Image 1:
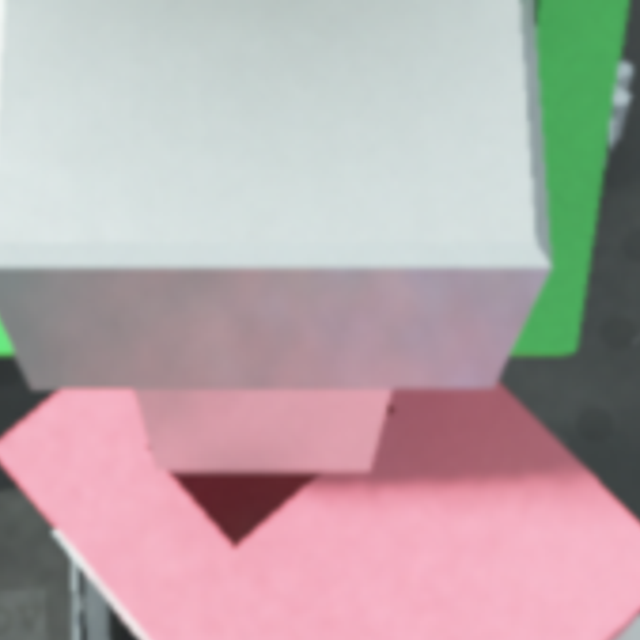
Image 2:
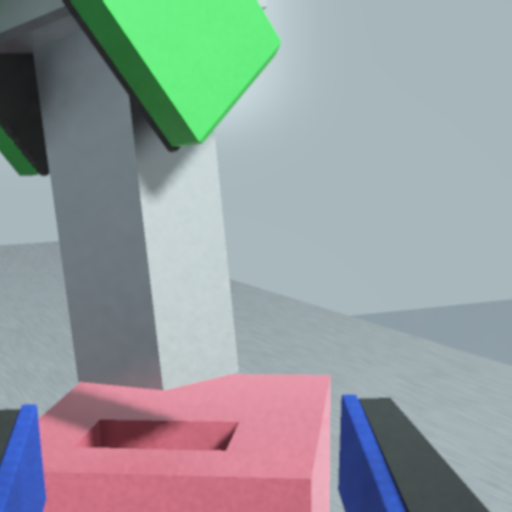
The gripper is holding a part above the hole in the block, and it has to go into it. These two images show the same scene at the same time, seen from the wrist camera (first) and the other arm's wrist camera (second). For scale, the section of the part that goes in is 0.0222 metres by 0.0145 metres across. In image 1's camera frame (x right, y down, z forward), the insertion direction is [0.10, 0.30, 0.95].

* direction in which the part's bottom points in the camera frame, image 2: [0.11, 0.97, 0.22]
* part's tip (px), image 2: (156, 377)
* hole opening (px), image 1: (269, 428)
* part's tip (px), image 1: (262, 404)
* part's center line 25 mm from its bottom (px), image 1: (262, 317)

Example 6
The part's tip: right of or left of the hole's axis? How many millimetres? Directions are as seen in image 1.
right, 0.2 mm

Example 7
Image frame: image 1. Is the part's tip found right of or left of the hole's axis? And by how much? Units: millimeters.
right, 0.2 mm
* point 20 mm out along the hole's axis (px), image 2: (154, 307)
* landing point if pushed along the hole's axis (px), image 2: (158, 433)
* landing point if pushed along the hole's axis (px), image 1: (271, 428)
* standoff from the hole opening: 9.1 mm
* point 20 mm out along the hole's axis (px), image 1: (247, 371)
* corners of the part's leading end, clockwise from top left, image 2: (78, 382), (150, 366), (238, 372), (163, 390)
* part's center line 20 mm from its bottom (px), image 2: (140, 246)
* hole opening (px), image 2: (159, 434)

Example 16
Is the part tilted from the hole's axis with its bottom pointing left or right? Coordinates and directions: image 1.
left

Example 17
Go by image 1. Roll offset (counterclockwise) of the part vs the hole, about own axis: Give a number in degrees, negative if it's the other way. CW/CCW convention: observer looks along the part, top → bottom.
-40

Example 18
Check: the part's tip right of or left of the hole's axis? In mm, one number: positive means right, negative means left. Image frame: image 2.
-0.1
